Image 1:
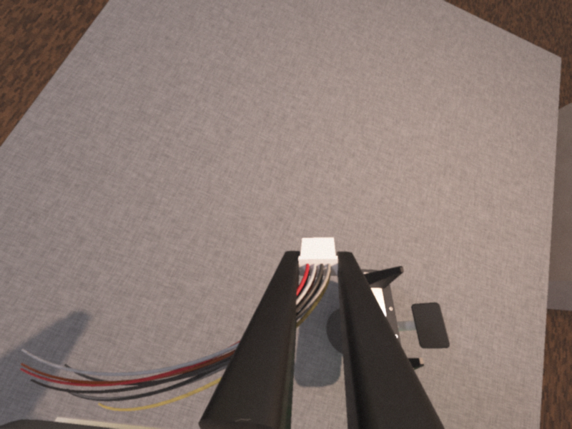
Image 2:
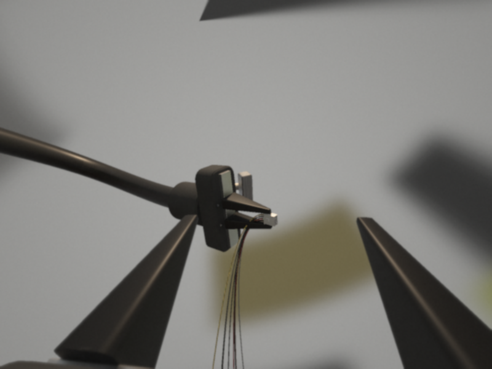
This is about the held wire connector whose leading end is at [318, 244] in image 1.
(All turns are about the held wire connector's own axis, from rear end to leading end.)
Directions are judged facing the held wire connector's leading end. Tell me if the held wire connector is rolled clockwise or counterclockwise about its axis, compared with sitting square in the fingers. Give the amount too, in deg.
Clockwise, 1.7°
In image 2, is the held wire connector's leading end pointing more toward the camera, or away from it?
Toward
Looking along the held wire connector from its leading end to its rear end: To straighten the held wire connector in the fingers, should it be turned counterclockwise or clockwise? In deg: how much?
Counterclockwise, 1.7°
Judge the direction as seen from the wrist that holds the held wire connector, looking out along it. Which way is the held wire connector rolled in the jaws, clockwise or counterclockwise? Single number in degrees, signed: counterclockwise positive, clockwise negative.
+1.7
